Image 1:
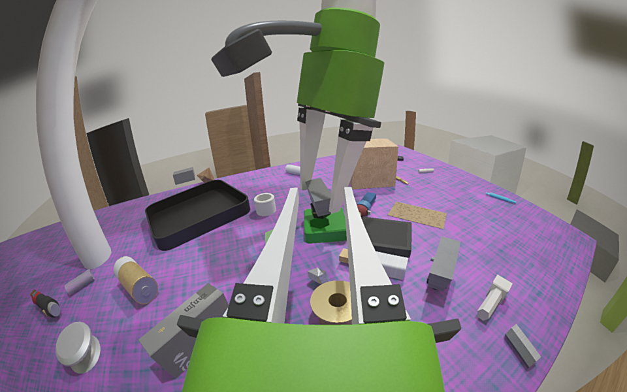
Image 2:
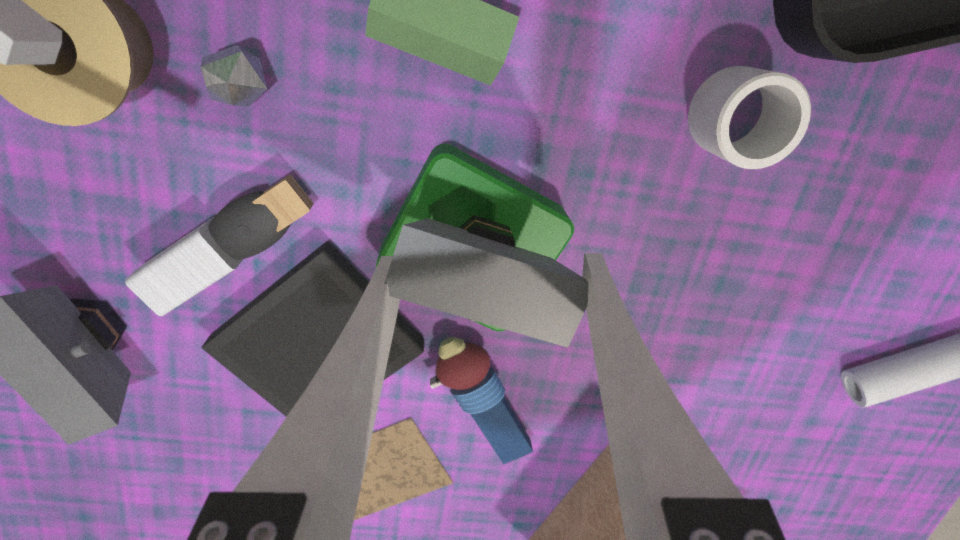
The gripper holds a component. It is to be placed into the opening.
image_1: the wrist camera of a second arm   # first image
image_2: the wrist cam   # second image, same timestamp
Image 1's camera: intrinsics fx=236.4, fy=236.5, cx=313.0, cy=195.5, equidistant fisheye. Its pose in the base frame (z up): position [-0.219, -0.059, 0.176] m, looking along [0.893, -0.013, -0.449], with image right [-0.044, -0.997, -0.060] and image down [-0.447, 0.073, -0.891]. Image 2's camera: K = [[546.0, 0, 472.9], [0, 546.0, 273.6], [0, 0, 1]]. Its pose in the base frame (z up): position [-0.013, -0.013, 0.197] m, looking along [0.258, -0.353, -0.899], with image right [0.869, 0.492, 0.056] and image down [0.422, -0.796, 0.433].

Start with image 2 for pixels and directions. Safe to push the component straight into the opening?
No. Swing the component's rear end 4° away from the camera, pivoting on its leading end. Turn it 10° clockwise, as seen from its rear end. Shift the component 4.8 mm left and 7.3 mm toward the camera. Then push it straight in.
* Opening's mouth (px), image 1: (319, 222)
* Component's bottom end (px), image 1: (321, 213)
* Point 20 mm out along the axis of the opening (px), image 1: (318, 208)
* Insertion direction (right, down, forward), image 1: [0.06, 0.89, 0.45]
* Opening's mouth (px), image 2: (462, 223)
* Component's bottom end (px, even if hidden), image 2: (480, 248)
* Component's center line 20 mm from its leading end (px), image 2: (485, 270)
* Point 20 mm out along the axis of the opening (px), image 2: (465, 245)
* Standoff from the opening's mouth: 7.4 mm
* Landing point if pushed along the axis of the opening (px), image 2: (478, 240)
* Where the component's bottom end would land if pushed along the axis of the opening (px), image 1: (321, 218)
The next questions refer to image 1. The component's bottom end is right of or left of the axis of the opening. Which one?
Right
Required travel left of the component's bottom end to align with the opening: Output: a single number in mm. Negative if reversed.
2.7
